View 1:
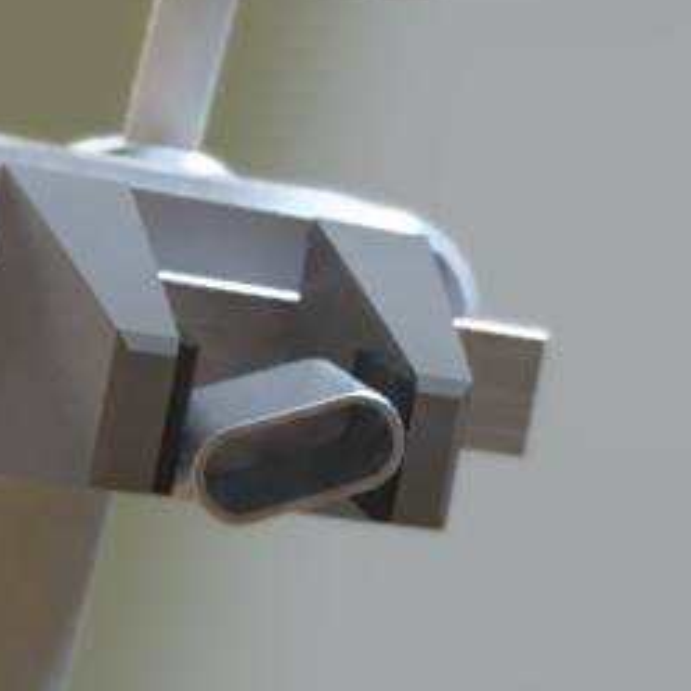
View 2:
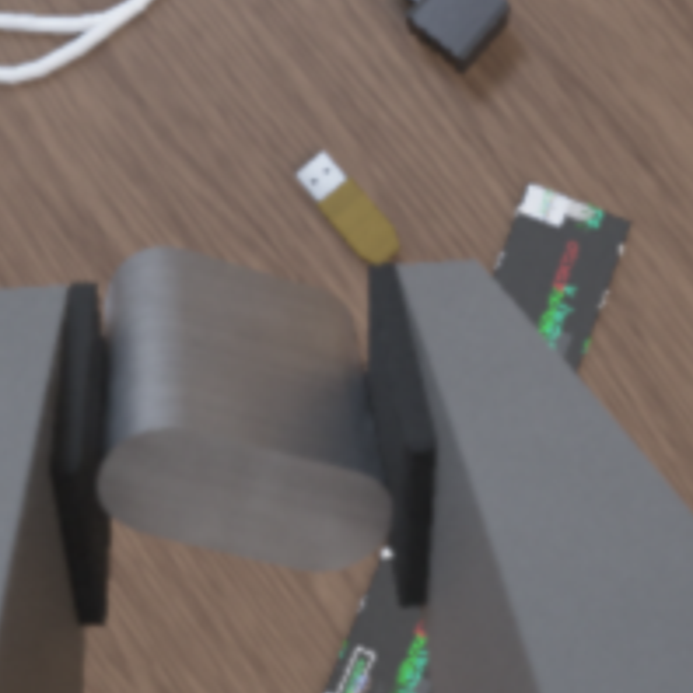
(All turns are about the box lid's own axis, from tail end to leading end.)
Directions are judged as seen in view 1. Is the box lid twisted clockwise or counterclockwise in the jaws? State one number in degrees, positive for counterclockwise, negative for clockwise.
24
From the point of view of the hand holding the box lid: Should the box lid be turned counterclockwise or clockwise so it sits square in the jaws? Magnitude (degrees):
counterclockwise, 24°
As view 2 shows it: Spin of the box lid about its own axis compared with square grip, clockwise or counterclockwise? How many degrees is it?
clockwise, 24°
